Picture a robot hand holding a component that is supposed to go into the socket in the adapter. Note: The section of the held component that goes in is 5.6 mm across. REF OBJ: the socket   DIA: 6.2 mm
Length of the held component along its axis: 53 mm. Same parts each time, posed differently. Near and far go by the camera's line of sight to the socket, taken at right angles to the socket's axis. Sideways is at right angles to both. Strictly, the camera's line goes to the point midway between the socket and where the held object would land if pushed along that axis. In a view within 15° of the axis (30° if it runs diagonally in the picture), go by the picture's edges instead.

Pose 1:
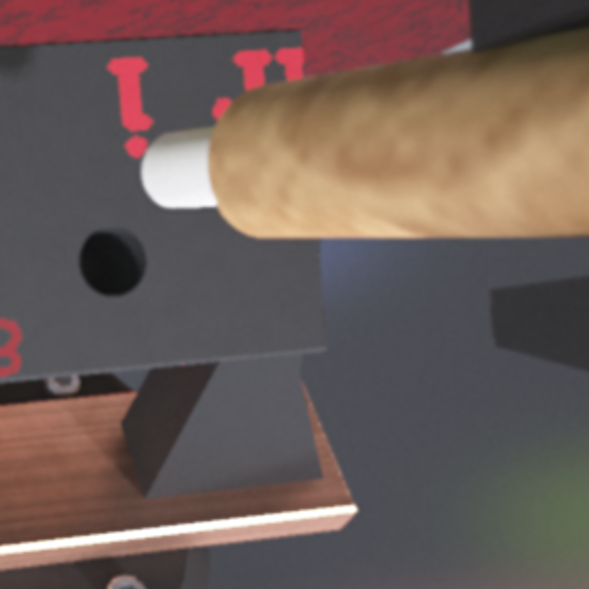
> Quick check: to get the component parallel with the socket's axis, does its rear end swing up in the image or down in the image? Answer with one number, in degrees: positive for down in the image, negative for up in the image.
-11.9

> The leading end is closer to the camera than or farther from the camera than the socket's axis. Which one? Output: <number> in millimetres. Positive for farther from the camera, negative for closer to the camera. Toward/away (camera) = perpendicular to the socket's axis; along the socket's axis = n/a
2
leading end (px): (171, 169)
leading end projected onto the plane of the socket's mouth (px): (115, 197)

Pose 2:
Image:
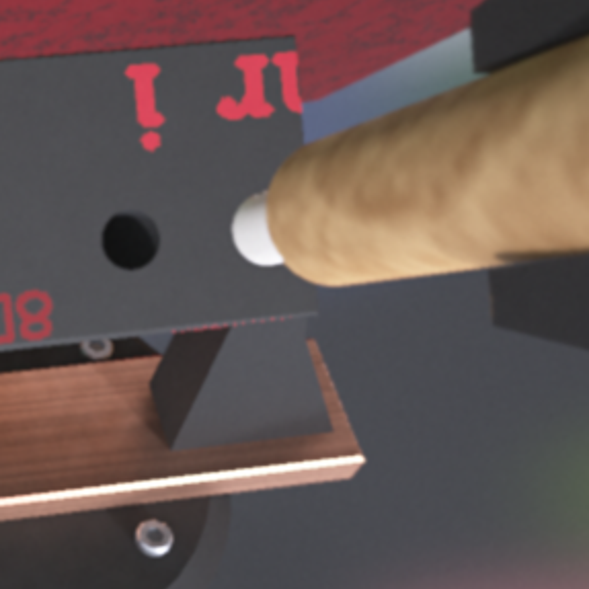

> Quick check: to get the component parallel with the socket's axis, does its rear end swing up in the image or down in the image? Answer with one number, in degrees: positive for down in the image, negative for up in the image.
-1.1

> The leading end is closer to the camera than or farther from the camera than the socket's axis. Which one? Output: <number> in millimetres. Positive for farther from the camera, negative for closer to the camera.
0
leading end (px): (265, 228)
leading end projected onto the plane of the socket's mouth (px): (142, 265)

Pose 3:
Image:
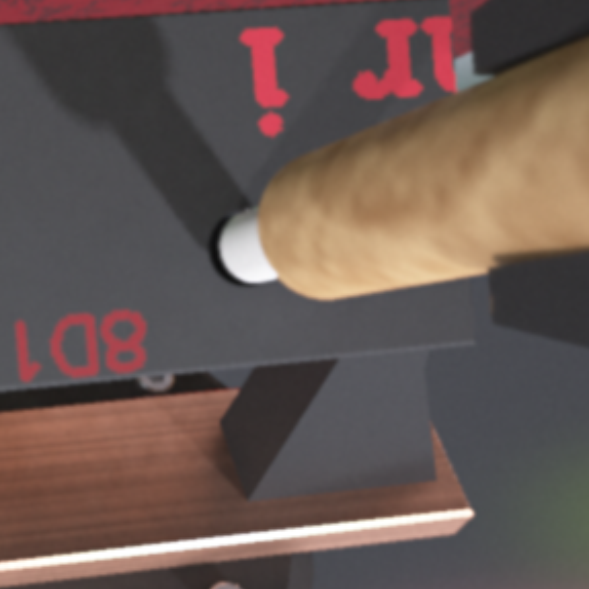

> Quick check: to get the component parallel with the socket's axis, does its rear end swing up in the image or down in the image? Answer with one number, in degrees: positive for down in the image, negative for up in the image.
-0.4

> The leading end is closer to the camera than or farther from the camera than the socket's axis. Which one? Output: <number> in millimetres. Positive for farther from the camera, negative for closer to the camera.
0
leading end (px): (253, 246)
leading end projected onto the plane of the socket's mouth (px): (242, 249)

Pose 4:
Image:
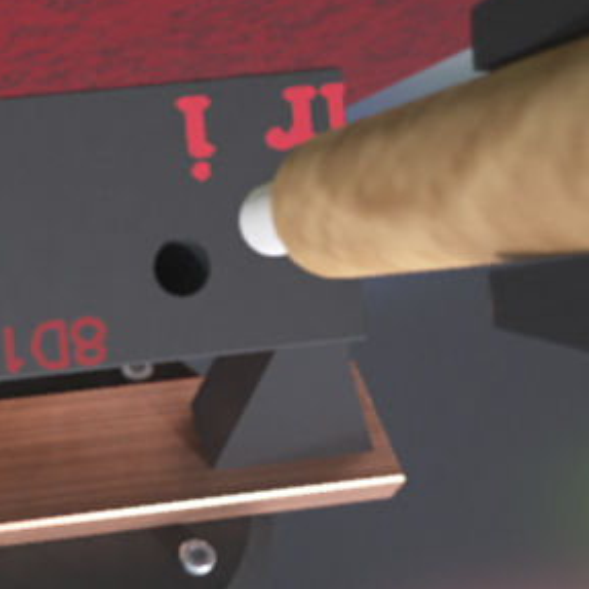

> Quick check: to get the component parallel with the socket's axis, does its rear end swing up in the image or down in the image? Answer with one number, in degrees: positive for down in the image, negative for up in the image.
-2.9

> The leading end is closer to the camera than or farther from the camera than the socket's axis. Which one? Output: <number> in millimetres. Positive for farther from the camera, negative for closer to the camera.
-4
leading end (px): (273, 218)
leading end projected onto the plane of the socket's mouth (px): (144, 263)
